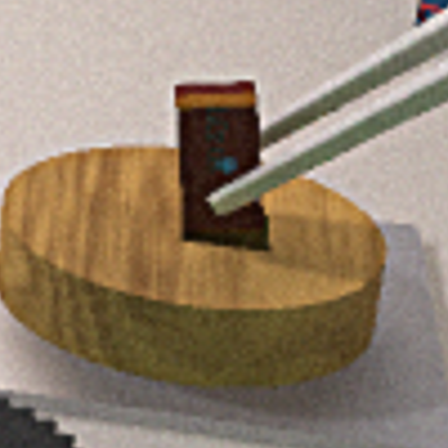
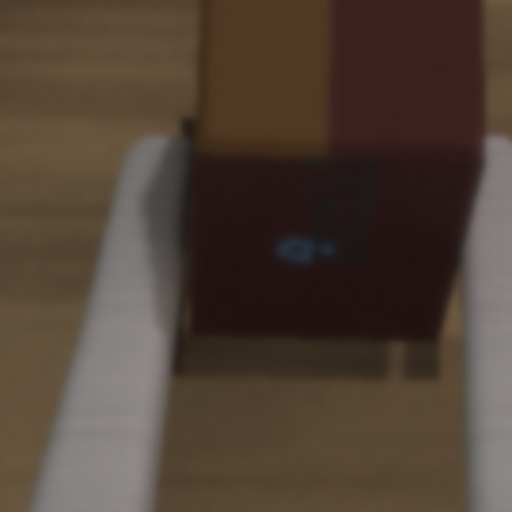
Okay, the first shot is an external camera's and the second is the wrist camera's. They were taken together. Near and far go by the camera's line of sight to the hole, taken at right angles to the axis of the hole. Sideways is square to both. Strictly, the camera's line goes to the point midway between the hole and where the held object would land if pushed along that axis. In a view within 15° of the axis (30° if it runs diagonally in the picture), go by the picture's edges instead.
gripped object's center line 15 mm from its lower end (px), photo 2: (329, 123)

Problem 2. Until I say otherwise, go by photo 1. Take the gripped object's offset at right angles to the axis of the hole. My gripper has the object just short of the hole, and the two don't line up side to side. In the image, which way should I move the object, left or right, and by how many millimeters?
Right, 0.8 mm

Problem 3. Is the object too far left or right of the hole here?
left

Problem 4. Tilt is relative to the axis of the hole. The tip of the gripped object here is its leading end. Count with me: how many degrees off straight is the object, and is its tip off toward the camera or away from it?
4 degrees, toward the camera.

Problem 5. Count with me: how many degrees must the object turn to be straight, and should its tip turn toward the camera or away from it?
4 degrees, away from the camera.
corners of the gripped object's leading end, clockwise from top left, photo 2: (205, 124), (426, 131), (428, 336), (199, 330)
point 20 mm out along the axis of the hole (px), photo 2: (294, 158)
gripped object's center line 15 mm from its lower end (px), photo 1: (218, 149)
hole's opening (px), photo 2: (308, 247)
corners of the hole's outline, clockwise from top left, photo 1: (181, 205), (268, 216), (270, 252), (180, 241)
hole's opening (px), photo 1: (224, 228)
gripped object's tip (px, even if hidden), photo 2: (315, 228)
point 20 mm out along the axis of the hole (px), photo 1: (236, 139)
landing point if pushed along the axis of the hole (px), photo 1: (221, 227)
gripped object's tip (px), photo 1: (222, 218)
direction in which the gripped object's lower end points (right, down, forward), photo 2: [-0.09, 0.43, 0.90]
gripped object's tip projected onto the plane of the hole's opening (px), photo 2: (316, 236)

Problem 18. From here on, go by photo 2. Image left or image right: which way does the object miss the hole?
Image right
